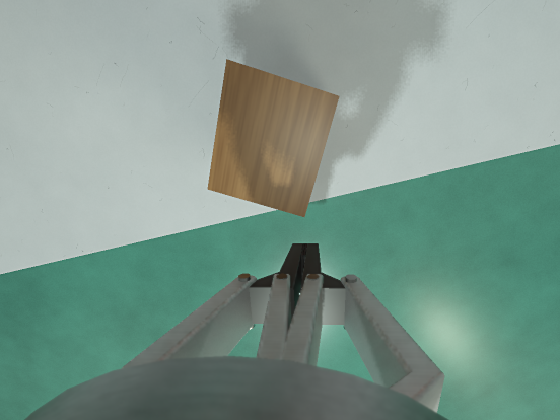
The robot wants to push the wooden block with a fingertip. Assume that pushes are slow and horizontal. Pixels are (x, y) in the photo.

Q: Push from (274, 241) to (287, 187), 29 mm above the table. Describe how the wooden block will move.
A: It slides, and turns counterclockwise by about 15° (seen from above).
